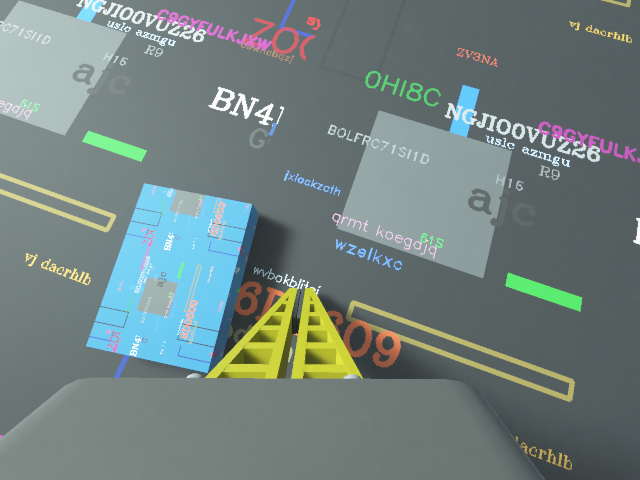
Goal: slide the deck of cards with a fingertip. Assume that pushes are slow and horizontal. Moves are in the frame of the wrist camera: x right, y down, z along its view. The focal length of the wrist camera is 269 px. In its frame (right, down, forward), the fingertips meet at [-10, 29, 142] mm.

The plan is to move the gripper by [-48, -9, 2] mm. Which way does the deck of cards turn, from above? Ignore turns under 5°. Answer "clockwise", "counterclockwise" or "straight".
straight

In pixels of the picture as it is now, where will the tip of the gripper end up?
[212, 278]
